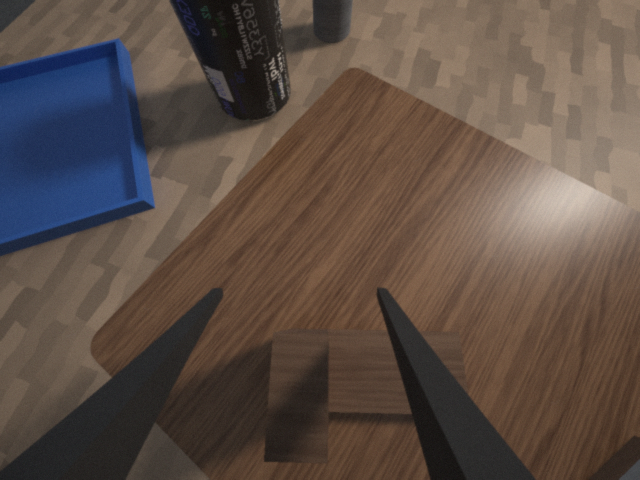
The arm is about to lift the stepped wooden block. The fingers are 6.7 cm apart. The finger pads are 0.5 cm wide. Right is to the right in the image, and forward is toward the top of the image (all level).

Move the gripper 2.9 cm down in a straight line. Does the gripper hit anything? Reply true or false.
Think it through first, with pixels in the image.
Path of the gripper's tip: [299, 291] to [304, 297]
Height above the table: 6.4 cm to 3.5 cm
Nothing is in the way.
Answer: false
